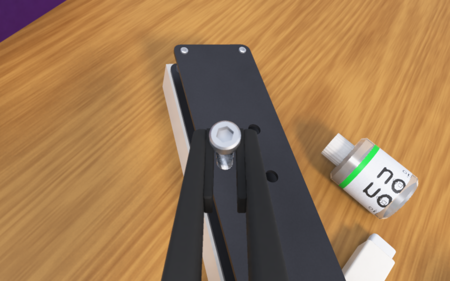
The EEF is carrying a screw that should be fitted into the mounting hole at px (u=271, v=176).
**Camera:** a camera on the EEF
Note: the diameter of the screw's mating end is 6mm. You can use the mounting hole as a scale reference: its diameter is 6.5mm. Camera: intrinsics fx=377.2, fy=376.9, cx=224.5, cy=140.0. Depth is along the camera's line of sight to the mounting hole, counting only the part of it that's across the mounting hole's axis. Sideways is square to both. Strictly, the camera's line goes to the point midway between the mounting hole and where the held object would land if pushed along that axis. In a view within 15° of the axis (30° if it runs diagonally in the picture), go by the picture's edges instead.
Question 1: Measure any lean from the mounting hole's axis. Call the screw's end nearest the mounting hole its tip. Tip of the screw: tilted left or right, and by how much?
Right by 5°

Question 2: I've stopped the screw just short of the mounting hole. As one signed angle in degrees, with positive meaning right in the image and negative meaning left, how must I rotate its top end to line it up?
5°

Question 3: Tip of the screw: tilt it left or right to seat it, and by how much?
Left by 5°

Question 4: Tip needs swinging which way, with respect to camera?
Toward the camera.

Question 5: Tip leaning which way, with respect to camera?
Away from the camera.

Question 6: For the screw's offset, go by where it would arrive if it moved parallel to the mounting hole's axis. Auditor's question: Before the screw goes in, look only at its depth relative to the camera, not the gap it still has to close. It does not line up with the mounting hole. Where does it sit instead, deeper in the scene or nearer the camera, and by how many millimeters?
Nearer the camera, 30 mm

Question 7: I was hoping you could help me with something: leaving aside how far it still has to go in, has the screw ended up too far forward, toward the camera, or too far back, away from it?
forward

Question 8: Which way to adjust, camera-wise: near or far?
Far.

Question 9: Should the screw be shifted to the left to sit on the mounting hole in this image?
No

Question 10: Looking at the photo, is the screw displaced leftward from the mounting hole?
Yes
